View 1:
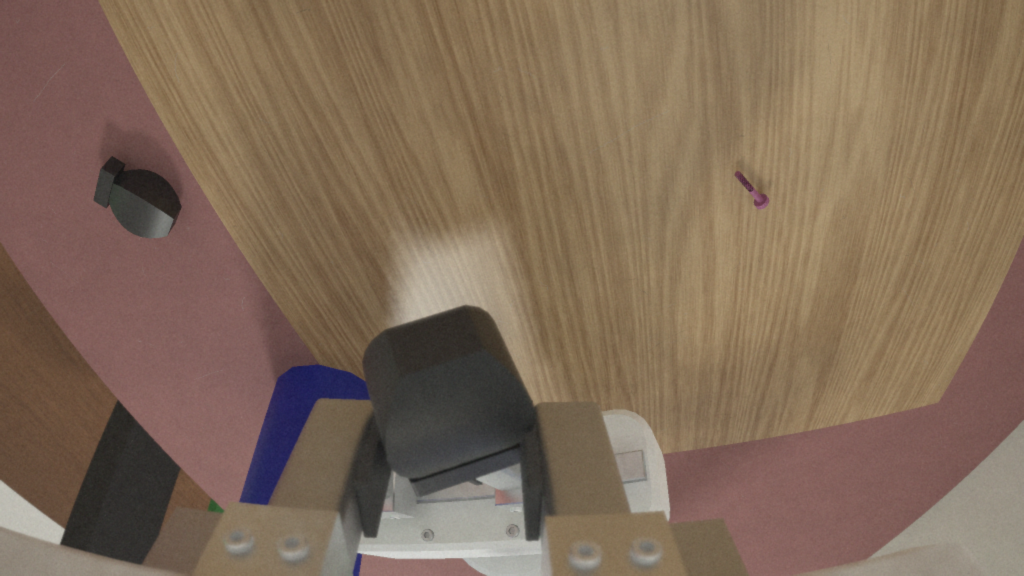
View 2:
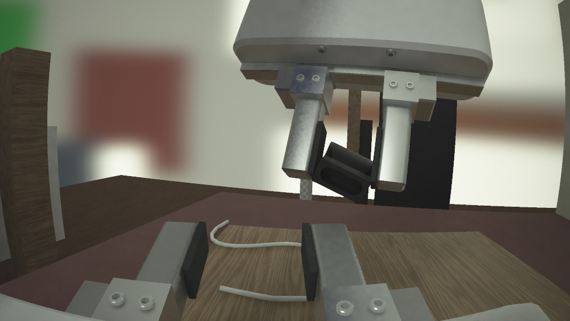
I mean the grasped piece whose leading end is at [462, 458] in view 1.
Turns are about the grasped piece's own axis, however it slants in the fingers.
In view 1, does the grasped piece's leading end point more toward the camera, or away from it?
Away

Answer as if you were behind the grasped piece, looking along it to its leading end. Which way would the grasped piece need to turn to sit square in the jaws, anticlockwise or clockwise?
Clockwise
